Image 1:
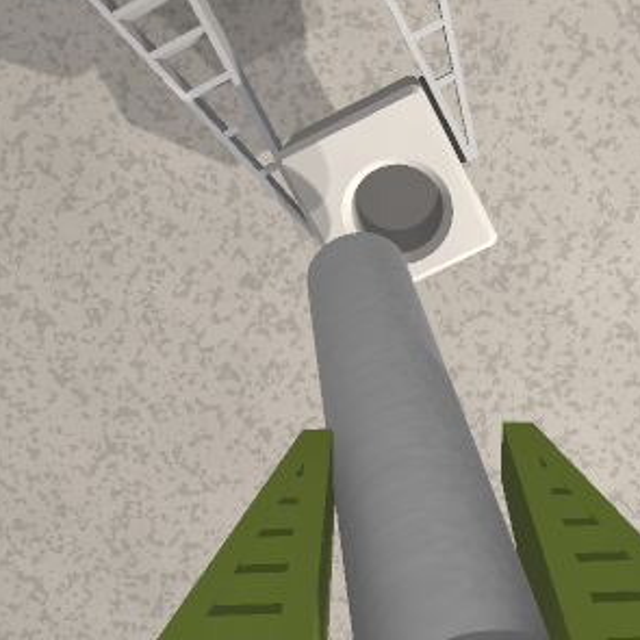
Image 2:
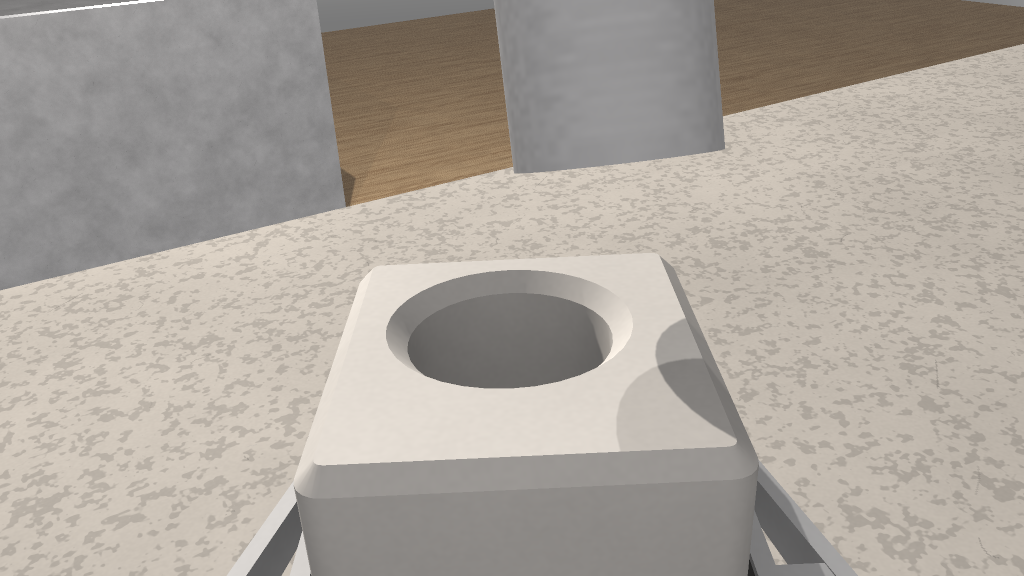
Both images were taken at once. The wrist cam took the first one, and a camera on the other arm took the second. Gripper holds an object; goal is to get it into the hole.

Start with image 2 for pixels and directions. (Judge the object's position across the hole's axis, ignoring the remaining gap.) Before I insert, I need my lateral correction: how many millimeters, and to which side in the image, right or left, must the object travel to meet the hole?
11.3 mm, left
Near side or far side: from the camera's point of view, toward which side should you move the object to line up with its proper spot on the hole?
Near side
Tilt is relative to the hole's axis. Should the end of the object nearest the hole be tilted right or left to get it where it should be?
left
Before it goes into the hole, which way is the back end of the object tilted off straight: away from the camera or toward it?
The back end is tilted 16° away from the camera.
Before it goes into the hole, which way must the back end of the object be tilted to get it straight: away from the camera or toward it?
The back end must be tilted 16° toward the camera.
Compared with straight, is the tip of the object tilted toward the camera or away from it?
The tip is tilted 16° toward the camera.
